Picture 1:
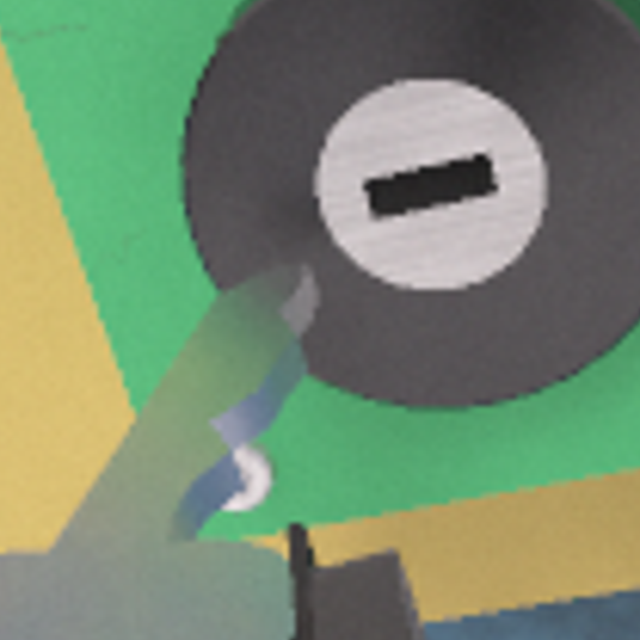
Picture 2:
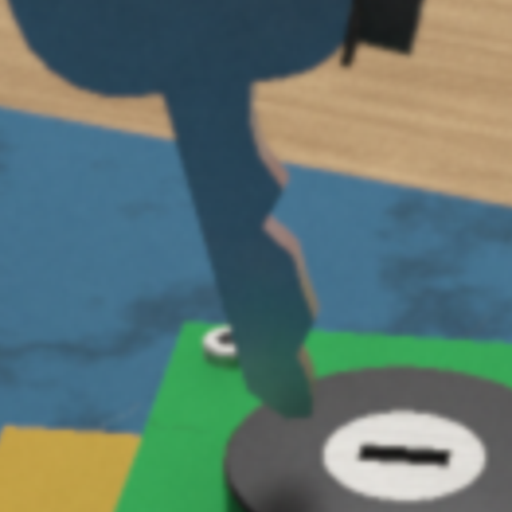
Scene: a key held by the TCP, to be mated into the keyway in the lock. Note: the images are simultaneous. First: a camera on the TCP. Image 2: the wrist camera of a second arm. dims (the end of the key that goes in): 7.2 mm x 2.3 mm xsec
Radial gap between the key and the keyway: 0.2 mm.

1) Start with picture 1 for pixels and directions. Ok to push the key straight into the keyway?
No. Tilt the key's back end 9° right and 8° toward the camera, pivoting on its tip. Move the key 6 mm right and 6 mm toward the camera. Then push it straight in.
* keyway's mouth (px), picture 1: x=430, y=186
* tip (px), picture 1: x=295, y=281
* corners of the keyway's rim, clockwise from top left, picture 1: x=361, y=180, x=488, y=151, x=499, y=192, x=373, y=220
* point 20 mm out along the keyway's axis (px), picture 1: x=400, y=336
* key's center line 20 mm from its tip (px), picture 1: x=177, y=474
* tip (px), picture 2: x=301, y=410
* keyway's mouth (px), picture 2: x=404, y=455
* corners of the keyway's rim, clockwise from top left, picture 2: x=360, y=444, x=451, y=450, x=448, y=467, x=357, y=461
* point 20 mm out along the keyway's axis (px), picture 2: x=406, y=234
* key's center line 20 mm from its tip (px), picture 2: x=241, y=186
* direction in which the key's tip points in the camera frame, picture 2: [0.16, 0.75, 0.64]
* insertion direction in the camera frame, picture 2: [-0.04, 0.78, 0.62]
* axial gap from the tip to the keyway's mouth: 5 mm
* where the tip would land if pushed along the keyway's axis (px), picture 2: x=302, y=462
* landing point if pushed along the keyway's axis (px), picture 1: x=306, y=246
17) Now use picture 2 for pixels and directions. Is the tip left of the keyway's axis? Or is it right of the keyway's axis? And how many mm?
left, 8 mm
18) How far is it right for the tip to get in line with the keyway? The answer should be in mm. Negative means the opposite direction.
8
